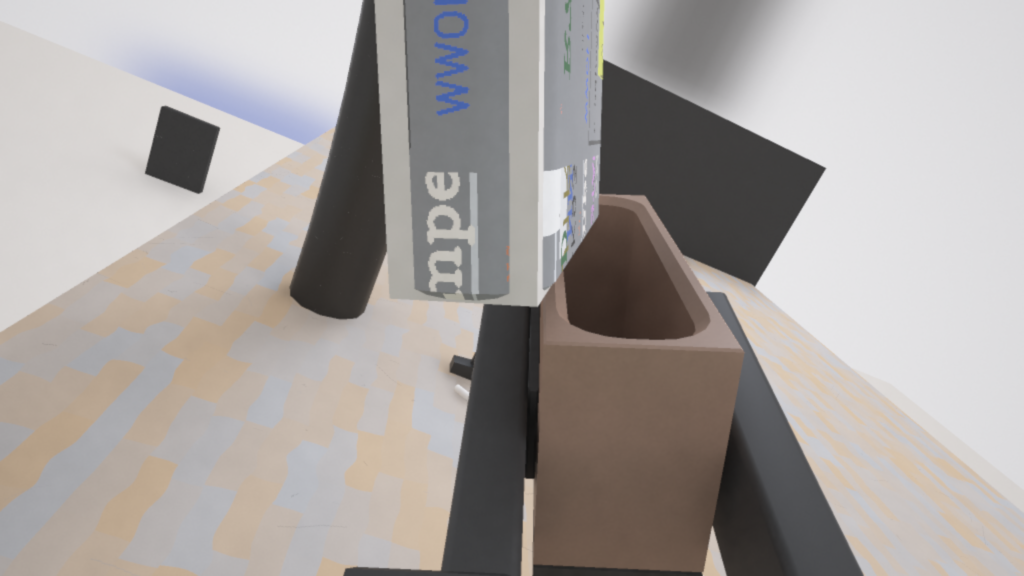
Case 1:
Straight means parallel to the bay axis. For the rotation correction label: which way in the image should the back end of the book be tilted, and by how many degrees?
Right, 2°
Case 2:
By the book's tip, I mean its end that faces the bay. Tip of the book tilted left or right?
Right
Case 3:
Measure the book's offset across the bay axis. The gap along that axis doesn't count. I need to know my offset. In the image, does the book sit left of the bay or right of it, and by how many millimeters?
Left of it, 16 mm
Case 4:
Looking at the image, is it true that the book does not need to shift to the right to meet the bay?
No
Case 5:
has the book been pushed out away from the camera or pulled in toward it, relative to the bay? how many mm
pulled in toward the camera, 22 mm
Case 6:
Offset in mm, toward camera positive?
22 mm
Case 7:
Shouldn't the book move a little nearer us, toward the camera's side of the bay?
No
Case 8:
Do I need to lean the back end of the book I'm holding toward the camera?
Yes.
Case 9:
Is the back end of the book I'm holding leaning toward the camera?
No.
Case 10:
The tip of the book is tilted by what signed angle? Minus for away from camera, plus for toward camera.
+9°
